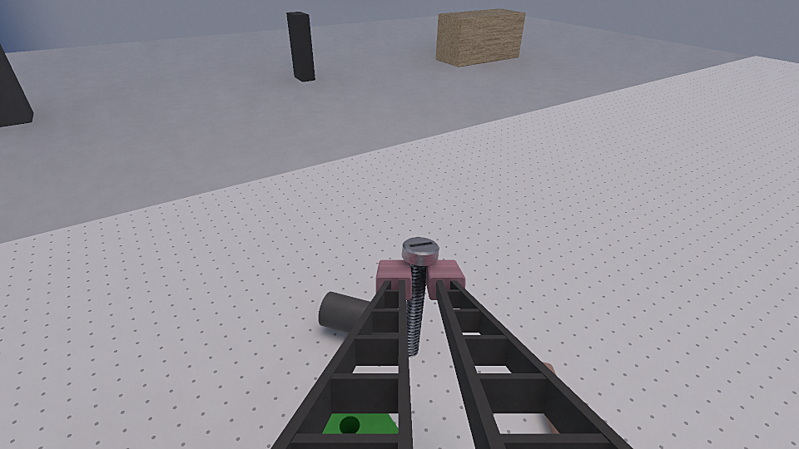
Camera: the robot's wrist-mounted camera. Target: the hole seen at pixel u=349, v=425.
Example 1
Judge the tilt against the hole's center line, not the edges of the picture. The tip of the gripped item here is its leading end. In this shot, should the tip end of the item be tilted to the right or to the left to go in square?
It should be tilted to the right.
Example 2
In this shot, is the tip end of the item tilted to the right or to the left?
It's tilted to the left.
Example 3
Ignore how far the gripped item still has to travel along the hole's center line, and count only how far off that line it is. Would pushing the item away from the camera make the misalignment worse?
Yes
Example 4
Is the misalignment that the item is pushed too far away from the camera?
Yes
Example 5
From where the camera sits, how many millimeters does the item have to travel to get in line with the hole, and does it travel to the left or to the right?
20.1 mm, to the left
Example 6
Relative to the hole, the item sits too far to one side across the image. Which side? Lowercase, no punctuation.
right
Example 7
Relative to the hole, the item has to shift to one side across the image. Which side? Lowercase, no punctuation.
left
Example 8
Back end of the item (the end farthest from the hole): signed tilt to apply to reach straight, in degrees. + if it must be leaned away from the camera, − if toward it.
-9.1°
